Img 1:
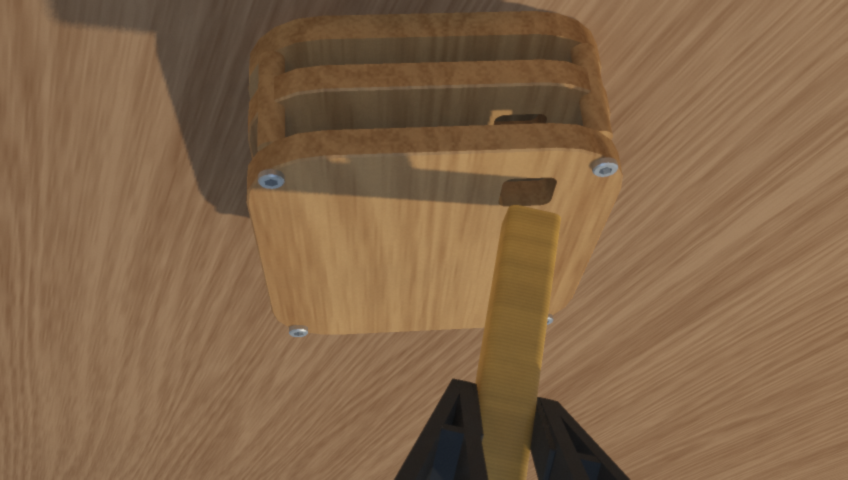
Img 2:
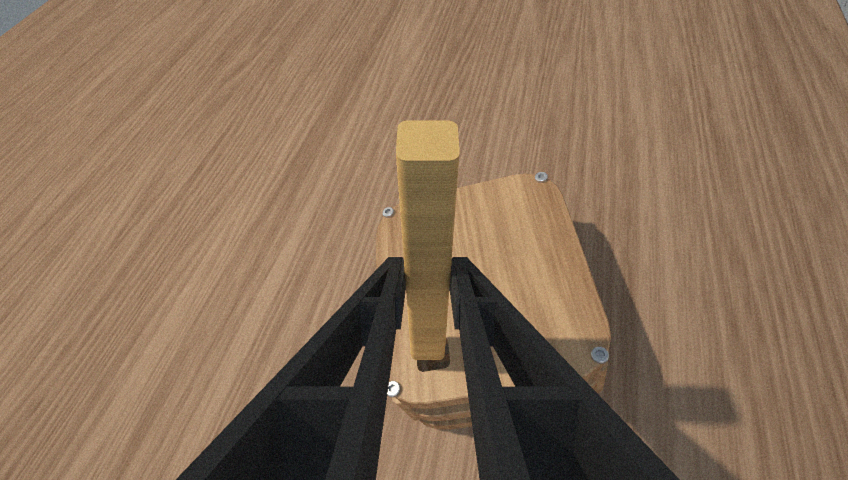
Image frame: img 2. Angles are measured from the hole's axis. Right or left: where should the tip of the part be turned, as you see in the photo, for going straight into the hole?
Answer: right

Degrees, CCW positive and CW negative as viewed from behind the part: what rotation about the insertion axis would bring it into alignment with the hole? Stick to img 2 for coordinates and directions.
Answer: 4°

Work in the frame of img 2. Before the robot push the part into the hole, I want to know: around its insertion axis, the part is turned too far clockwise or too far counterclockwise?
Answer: Too far clockwise

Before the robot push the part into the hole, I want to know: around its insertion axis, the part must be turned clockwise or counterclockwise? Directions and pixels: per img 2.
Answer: Counterclockwise

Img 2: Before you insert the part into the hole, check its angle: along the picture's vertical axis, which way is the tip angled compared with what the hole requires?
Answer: Down

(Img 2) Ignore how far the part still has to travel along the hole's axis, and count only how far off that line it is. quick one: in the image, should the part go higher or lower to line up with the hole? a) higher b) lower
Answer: b
